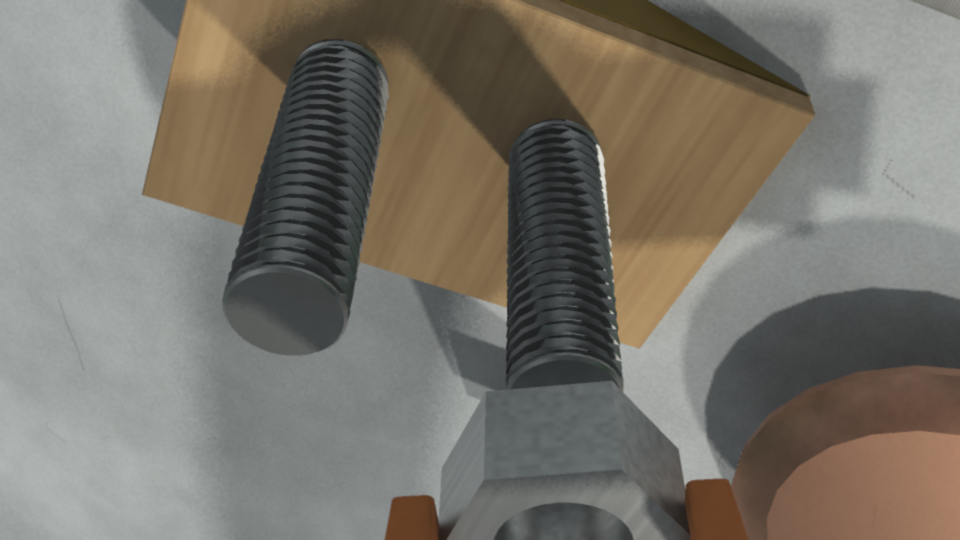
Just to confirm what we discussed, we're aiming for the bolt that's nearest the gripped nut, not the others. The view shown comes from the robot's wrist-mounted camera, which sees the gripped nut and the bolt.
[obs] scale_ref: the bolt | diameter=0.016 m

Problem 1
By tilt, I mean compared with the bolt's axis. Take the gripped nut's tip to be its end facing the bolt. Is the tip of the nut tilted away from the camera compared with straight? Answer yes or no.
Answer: yes

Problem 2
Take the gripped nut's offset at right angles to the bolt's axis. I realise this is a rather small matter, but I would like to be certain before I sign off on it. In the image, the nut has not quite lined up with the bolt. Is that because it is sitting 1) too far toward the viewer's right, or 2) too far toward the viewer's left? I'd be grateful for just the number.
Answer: 2
